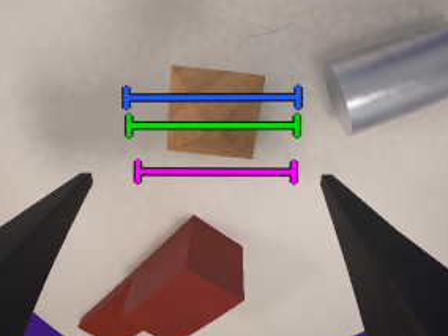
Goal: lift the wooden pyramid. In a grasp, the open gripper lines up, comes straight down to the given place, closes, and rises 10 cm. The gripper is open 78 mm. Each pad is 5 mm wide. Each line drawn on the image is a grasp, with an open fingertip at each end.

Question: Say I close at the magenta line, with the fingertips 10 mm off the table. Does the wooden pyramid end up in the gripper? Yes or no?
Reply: No
